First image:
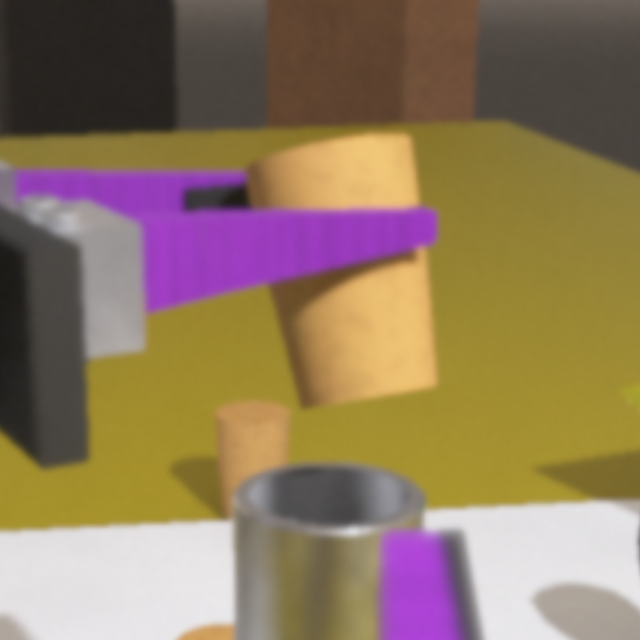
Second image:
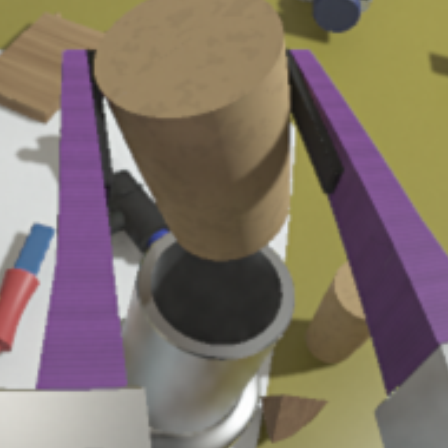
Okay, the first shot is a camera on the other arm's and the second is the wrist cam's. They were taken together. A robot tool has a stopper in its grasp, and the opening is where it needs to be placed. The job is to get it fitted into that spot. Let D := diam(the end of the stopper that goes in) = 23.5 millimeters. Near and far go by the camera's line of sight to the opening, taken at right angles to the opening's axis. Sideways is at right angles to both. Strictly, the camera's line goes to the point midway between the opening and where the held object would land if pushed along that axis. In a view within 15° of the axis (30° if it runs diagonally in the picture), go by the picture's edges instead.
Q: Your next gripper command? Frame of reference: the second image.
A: Tilt the stopper's rear end 18 degrees to the right and 11 degrees away from the viewer, pivoting on its tip. Move the stopper 3 mm to the right and 6 mm toward the viewer. Then push it straight in.
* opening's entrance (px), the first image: (328, 494)
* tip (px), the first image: (368, 397)
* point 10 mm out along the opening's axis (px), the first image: (330, 431)
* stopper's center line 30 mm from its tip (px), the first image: (334, 197)
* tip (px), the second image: (228, 207)
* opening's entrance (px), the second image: (217, 286)
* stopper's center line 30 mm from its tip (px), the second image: (196, 79)
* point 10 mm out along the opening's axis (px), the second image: (231, 254)
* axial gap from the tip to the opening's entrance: 14 mm
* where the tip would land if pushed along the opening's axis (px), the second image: (210, 255)
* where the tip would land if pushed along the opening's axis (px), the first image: (366, 486)
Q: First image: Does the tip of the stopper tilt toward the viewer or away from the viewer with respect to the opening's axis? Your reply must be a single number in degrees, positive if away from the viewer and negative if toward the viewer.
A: -18
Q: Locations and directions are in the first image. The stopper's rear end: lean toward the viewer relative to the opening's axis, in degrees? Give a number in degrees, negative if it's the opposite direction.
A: -18
